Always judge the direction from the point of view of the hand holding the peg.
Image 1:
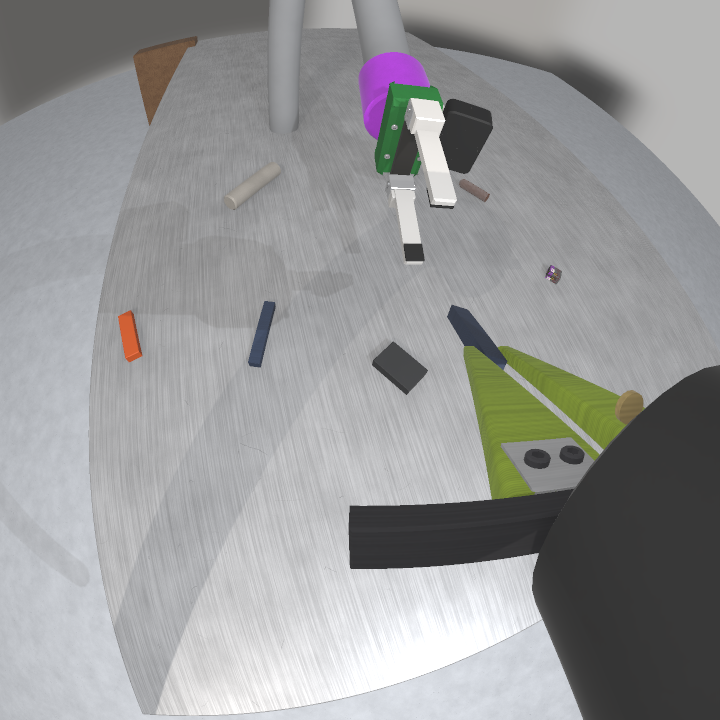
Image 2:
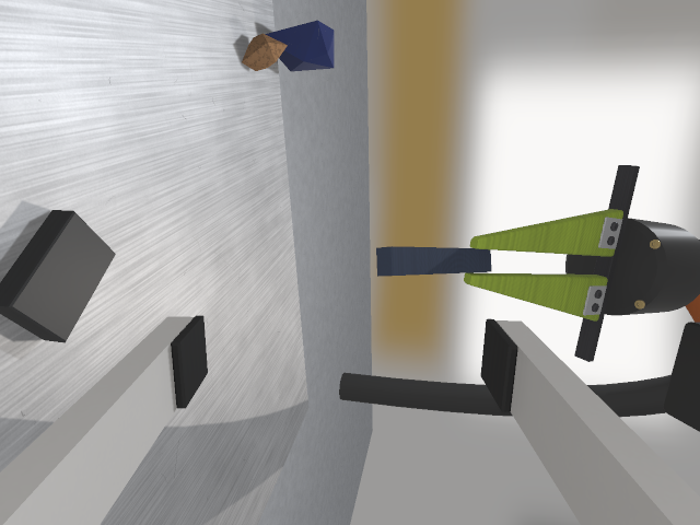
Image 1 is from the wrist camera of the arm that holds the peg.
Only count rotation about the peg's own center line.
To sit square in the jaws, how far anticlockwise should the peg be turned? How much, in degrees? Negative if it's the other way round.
15
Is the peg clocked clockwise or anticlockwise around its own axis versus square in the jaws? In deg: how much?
clockwise, 15°
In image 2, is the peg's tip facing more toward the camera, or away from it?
toward
